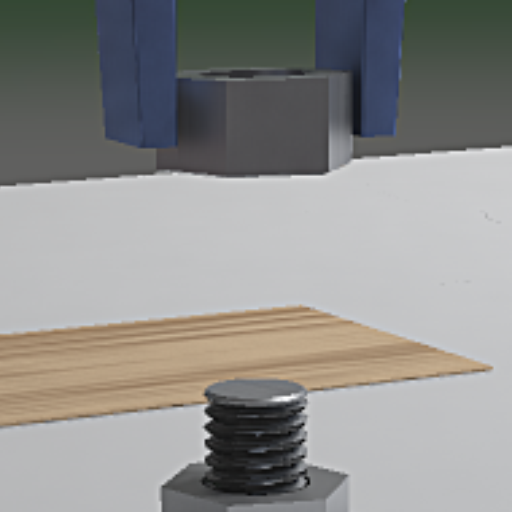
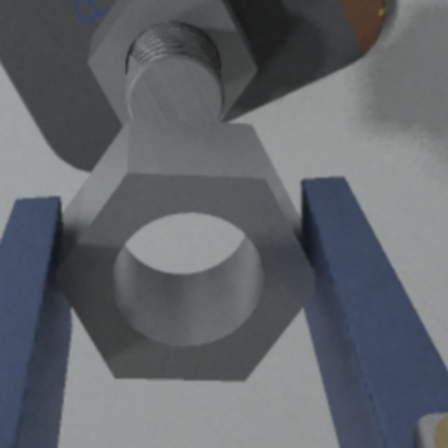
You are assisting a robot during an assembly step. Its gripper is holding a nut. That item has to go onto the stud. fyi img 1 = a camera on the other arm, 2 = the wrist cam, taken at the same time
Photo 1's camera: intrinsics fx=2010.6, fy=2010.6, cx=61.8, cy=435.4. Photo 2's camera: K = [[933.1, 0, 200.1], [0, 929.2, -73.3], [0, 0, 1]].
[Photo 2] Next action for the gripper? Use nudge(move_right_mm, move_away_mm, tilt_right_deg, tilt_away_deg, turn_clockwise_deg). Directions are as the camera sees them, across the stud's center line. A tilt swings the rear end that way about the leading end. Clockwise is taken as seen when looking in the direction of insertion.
nudge(0.0, -0.2, 0, 0, 0)
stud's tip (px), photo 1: [255, 388]
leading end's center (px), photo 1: [255, 167]
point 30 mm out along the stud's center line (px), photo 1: [255, 189]
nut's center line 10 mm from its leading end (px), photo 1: [255, 98]
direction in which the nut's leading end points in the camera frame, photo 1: [0.02, 0.97, 0.24]
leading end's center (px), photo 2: [183, 214]
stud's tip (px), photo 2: [175, 101]
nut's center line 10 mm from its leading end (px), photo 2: [186, 261]
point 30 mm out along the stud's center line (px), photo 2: [182, 199]
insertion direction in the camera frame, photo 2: [-0.06, -0.24, 0.97]
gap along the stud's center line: 0.0333 m
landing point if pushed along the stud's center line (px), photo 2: [175, 102]
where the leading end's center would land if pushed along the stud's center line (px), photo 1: [255, 387]

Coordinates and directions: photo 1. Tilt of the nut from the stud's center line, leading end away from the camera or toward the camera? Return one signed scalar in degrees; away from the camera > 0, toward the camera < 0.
0

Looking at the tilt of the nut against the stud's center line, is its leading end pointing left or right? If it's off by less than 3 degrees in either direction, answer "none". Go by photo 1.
none

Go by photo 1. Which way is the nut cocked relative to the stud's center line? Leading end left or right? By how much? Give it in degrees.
0 degrees
